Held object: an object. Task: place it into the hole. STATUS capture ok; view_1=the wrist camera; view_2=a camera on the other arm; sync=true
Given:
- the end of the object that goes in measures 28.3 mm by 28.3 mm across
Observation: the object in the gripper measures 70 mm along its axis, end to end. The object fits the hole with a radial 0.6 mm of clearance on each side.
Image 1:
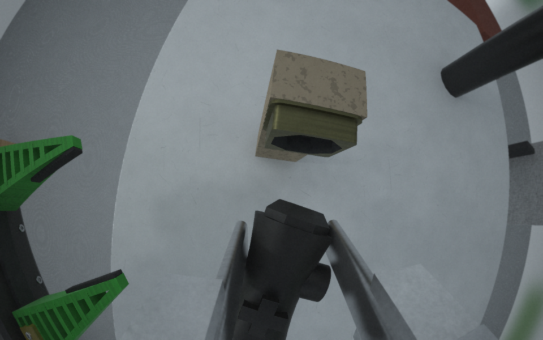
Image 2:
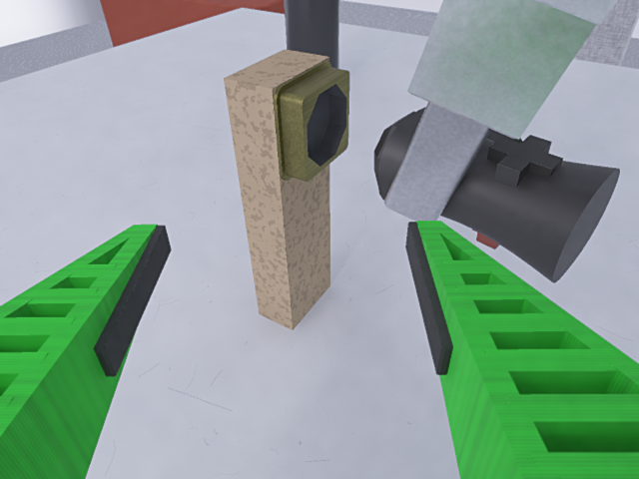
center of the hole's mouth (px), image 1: (305, 145)
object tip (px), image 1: (300, 206)
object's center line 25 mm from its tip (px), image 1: (281, 258)
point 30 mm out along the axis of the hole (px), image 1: (298, 215)
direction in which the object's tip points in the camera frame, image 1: [0.34, -0.93, 0.13]
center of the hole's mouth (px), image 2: (328, 126)
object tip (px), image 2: (391, 148)
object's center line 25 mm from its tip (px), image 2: (449, 172)
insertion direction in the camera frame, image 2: [-0.85, -0.32, 0.43]
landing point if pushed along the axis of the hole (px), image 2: (330, 133)
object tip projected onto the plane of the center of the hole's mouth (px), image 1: (306, 147)

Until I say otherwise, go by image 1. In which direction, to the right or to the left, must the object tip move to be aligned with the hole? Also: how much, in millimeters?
1 mm left

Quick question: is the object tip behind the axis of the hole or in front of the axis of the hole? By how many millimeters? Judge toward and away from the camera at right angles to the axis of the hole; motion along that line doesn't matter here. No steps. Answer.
4 mm behind

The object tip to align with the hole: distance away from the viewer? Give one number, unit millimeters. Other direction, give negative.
-4

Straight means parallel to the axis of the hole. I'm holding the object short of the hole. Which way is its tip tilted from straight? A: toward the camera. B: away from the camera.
B

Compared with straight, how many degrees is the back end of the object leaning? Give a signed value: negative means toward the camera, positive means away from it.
-3.0°

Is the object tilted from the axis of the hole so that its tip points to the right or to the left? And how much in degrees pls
12.6° right

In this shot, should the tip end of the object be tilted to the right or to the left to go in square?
It should be tilted to the left.

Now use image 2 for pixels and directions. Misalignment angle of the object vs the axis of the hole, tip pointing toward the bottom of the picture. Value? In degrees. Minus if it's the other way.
-6.5
